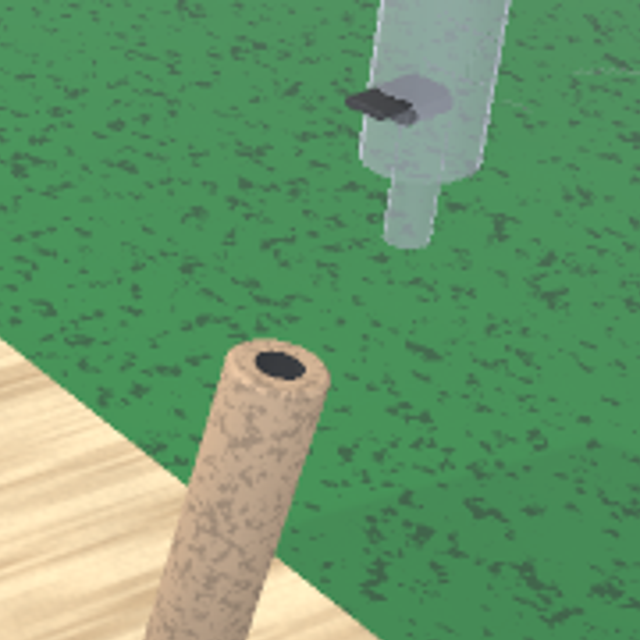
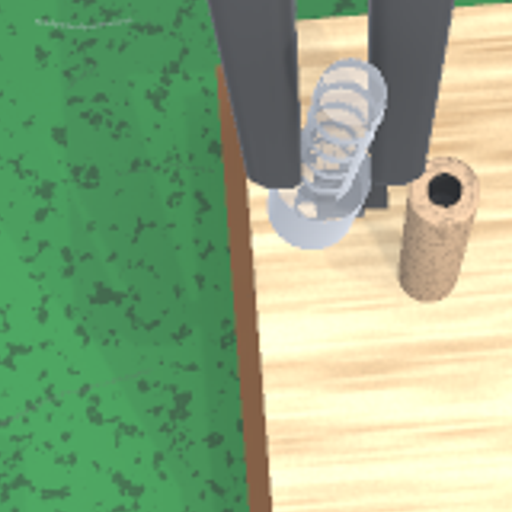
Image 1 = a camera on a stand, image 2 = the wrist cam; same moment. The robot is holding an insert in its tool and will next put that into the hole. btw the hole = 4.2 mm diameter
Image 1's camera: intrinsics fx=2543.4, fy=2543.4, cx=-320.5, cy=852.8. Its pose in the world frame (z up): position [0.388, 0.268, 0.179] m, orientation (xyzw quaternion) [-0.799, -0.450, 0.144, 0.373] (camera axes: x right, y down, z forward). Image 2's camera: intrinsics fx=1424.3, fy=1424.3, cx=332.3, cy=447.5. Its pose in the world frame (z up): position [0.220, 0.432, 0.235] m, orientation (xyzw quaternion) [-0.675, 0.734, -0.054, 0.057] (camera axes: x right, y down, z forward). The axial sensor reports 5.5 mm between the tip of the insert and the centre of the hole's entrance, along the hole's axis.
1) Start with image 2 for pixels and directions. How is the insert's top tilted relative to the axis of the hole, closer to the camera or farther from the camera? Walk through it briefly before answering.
If it were straight, the insert would be seen about 18° from end-on
It's seen about 13° from end-on
Its top leans 18 - 13 = 5° closer to the camera, so its tip points farther from the camera
So: closer
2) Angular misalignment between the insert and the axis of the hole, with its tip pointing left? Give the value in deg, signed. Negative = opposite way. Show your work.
Tip at x=306, y=220
30 mm back along its center line: x=330, y=153
If it were straight, that would be at x=297, y=118
The difference has a component of 35.7 px right
At about 10.78 px/mm, that's 35.7 / 10.78 = 3.3 mm
Its top leans asin(3.3 / 30) = 6° that way, so its tip points left
So: 6
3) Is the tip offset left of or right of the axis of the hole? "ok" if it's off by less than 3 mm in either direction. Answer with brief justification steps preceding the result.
Tip at x=306, y=220, hole at x=444, y=190
Gap along the axis ≈ 5.5 mm
Pushed straight in, it lands at x=307, y=234
Its miss has a component of 134.0 px left
Scale that way ≈ 8.51 px/mm
Offset = 134.0 / 8.51 = 15.7 mm
So: left
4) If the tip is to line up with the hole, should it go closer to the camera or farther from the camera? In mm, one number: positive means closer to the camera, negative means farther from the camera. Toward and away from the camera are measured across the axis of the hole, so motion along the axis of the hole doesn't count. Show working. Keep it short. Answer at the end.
Image 2: tip at x=306, y=220, hole at x=444, y=190
Image 1: tip at x=406, y=238, hole at x=279, y=365
Let g be the gap along the axis, d the offset away from image 2's camera, and s the offset to the right in image 2
s ≈ -15.8 mm
In image 2 it looks -6.2 mm out along the axis: 0.34 g + 0.93 d + 0.13 s = -6.2
In image 1 it looks 12.5 mm out along the axis: 0.87 g - 0.35 d - 0.34 s = 12.5
Solving: g = 5.6 mm, d = -6.5 mm
So: -6.5
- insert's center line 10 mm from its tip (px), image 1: x=424, y=124
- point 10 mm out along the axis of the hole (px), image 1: x=314, y=255
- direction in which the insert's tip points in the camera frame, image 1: [0.04, 0.76, 0.65]
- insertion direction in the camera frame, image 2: [0.01, 0.16, 0.99]
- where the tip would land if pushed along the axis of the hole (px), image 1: x=386, y=296
